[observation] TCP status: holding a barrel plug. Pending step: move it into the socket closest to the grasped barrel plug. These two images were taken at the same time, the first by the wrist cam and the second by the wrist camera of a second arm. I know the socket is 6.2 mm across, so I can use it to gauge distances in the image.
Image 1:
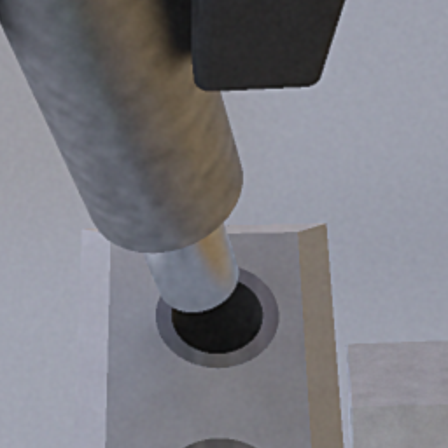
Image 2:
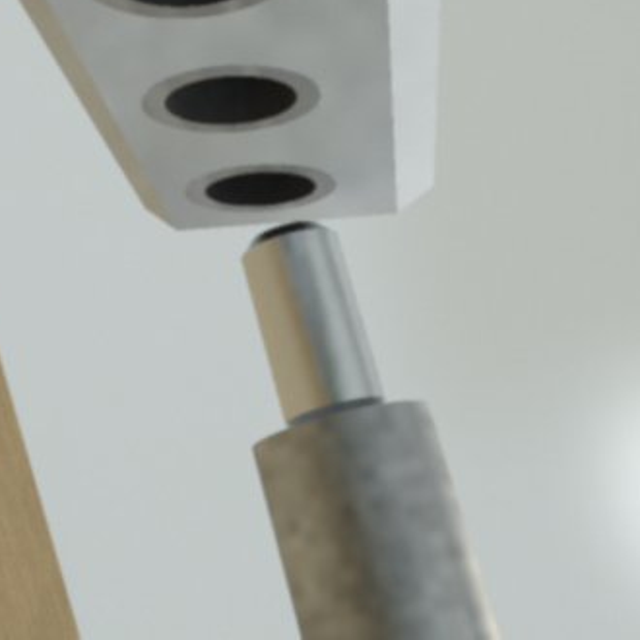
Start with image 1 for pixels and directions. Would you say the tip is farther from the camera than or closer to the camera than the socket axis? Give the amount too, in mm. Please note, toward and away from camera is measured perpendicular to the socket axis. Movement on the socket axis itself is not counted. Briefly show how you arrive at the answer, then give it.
Image 1: tip at (199, 283), socket at (216, 315)
Image 2: tip at (285, 233), socket at (260, 188)
Let g be the gap along the axis, d the offset away from image 1's camera, and s the offset to the right in image 1
s ≈ -1.2 mm
In image 1 it looks 2.1 mm out along the axis: 0.51 g + 0.86 d + 0.01 s = 2.1
In image 2 it looks 2.6 mm out along the axis: 0.95 g + 0.31 d + 0.01 s = 2.6
Solving: g = 2.4 mm, d = 1.0 mm
So: farther, 1.0 mm
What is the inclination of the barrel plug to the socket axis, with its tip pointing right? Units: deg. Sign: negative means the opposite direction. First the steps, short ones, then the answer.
Tip at (199, 283)
20 mm back along its center line: (128, 91)
If it were straight, that would be at (202, 86)
The difference has a component of 74.0 px left
At about 18.5 px/mm, that's 74.0 / 18.5 = 4.0 mm
Its tail end leans asin(4.0 / 20) = 12° that way, so its tip points right
So: 12
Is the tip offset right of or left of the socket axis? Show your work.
Tip at (199, 283), socket at (216, 315)
Gap along the axis ≈ 2.4 mm
Pushed straight in, it lands at (199, 301)
Its miss has a component of 17.5 px left
Scale that way ≈ 14.75 px/mm
Offset = 17.5 / 14.75 = 1.2 mm
So: left
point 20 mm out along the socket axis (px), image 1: (223, 129)
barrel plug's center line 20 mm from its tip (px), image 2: (388, 600)
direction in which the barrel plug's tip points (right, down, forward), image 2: [-0.22, -0.91, 0.35]
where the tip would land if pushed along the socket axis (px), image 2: (282, 193)
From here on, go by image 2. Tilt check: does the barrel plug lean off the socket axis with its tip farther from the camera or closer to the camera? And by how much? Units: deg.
0 deg
